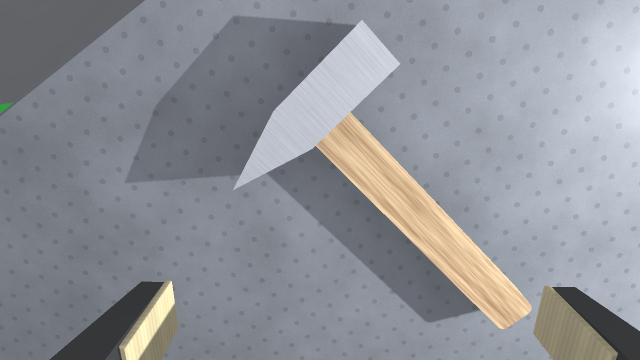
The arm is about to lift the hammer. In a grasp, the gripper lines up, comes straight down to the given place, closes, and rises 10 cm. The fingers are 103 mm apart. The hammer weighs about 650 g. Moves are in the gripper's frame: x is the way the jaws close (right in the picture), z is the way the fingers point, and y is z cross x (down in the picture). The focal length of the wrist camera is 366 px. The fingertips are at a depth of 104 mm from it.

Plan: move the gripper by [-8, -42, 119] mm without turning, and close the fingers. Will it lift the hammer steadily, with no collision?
Yes

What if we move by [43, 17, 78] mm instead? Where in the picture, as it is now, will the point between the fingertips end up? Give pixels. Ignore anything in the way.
[426, 236]

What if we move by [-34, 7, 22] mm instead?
[251, 282]

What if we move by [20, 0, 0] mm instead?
[425, 307]

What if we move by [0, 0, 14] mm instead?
[352, 278]

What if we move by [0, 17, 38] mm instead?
[346, 280]

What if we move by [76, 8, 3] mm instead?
[609, 326]

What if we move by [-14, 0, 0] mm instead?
[307, 306]

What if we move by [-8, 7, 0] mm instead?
[327, 327]
